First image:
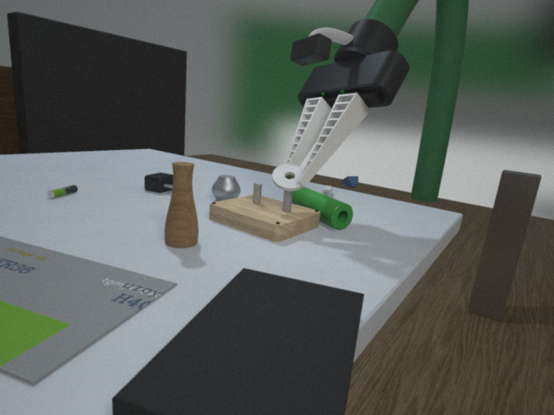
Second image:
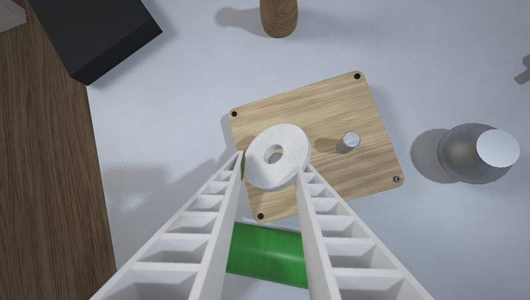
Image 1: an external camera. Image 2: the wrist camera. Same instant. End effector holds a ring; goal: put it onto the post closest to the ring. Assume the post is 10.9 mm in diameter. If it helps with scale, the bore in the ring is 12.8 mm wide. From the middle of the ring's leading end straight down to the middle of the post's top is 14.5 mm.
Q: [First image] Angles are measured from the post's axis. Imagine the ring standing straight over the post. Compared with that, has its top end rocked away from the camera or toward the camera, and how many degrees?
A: Toward the camera, 34.1 degrees.
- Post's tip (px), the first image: (288, 190)
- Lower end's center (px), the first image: (289, 178)
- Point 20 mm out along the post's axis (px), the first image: (290, 174)
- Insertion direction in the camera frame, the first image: [-0.09, 0.96, 0.26]
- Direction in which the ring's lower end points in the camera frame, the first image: [-0.03, 0.66, 0.75]
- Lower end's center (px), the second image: (277, 158)
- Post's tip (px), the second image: (277, 160)
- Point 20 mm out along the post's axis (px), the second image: (275, 156)
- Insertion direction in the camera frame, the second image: [0.12, 0.17, 0.98]
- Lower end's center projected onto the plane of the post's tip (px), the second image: (278, 161)
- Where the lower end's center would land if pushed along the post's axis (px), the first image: (288, 190)

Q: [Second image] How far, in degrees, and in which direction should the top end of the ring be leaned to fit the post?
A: 24.8° to the right
